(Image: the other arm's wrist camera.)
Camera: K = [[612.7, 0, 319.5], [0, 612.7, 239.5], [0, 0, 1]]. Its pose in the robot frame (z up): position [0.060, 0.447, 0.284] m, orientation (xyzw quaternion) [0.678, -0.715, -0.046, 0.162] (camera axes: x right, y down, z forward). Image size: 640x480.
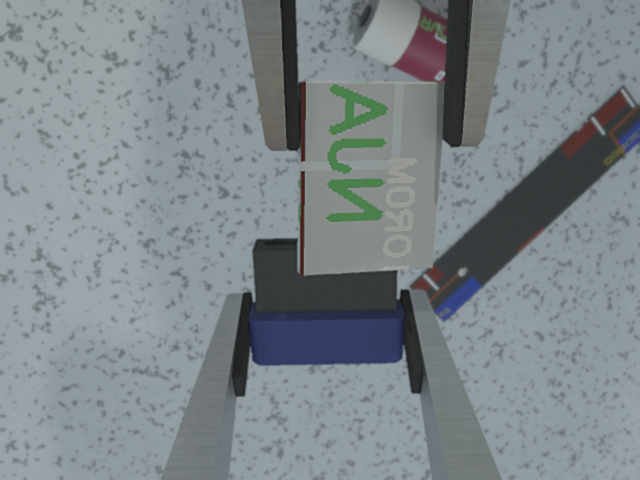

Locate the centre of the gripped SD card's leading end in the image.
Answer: [365, 270]
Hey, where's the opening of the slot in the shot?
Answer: [324, 242]
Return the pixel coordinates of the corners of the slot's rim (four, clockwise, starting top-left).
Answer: [265, 241], [384, 238], [385, 243], [264, 245]
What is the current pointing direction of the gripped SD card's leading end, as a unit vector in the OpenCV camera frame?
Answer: [-0.02, 0.96, 0.30]
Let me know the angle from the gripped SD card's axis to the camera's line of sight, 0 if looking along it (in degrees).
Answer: 70.1°
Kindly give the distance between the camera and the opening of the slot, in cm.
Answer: 12.4 cm
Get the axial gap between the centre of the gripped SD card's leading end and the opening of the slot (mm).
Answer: 0.7 mm
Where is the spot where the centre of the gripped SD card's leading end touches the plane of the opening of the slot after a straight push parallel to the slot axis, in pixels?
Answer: [365, 273]
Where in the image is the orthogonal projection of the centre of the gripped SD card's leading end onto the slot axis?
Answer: [324, 238]
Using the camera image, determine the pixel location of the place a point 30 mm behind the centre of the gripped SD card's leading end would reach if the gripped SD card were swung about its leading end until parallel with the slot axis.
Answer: [366, 95]
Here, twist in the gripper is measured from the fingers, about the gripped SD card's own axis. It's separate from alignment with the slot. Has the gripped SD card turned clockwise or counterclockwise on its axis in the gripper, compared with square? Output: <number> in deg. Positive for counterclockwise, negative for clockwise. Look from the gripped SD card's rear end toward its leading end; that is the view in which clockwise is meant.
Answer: 12.2
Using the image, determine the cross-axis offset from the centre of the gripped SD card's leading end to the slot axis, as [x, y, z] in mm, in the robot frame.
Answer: [0.6, 4.0, -18.3]
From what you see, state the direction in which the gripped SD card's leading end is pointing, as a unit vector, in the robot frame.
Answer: [-1.00, 0.05, -0.01]
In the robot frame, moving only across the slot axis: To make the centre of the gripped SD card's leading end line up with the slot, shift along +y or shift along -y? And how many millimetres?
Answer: +y, 4.0 mm
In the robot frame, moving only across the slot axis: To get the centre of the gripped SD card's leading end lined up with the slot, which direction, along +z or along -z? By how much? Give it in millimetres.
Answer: -z, 18.3 mm
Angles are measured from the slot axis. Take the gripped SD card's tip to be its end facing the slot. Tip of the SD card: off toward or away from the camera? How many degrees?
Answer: Toward, 2.0°
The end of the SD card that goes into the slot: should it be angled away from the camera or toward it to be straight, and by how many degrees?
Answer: Away from the camera, 2.0°
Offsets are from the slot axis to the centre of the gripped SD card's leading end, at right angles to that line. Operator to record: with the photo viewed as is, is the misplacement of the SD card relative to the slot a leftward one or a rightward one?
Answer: Rightward
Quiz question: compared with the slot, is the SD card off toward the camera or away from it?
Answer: Toward it
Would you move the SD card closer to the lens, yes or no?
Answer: No
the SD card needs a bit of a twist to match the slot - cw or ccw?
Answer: cw
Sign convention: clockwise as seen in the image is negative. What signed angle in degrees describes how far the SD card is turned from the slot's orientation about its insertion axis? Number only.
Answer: 12.2
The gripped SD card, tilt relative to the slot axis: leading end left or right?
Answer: left
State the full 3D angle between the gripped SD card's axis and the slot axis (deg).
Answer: 3.0°
